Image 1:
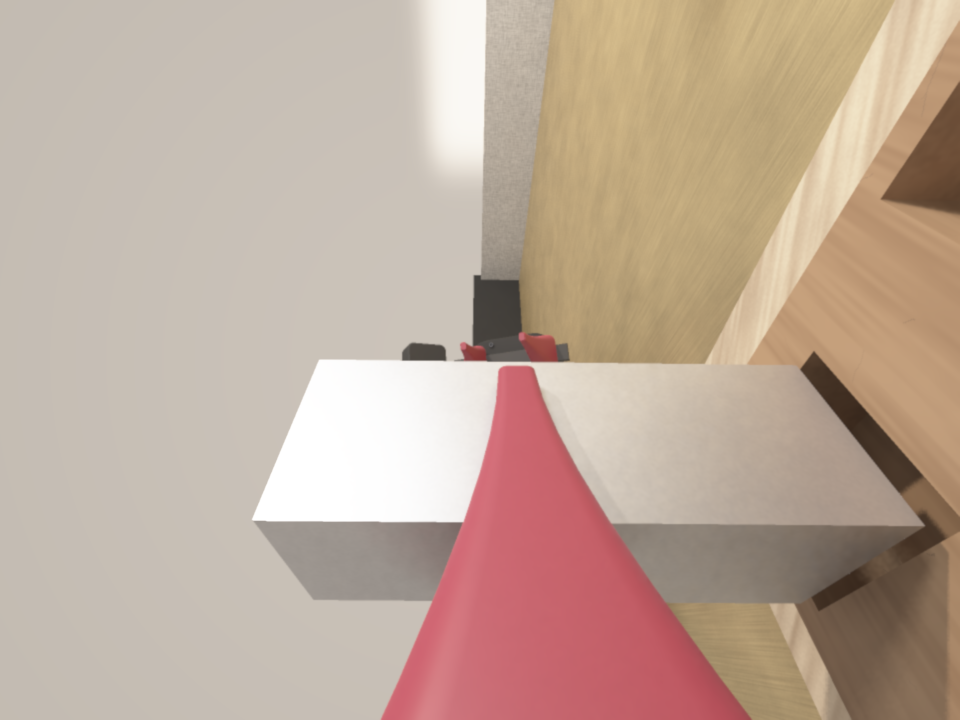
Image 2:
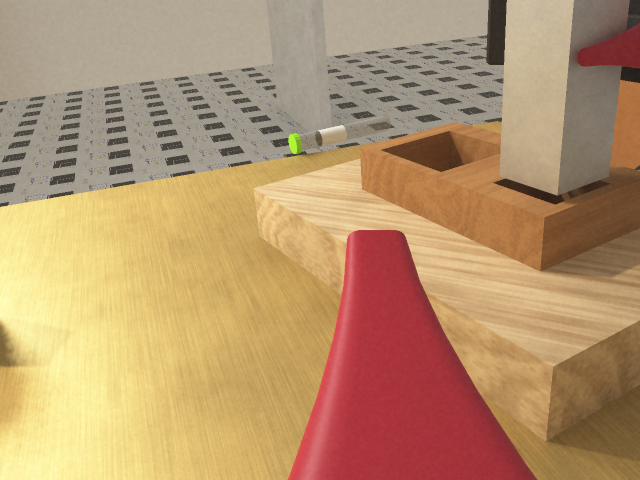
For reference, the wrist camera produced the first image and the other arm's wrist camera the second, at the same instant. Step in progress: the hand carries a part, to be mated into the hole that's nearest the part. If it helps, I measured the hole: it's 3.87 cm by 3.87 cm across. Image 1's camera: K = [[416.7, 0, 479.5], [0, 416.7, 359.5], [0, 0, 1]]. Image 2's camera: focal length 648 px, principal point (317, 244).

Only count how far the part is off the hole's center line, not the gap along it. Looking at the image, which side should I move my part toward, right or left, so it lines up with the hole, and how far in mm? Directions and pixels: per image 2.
Left, 1 mm

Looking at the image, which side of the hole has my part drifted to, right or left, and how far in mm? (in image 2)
Right, 1 mm
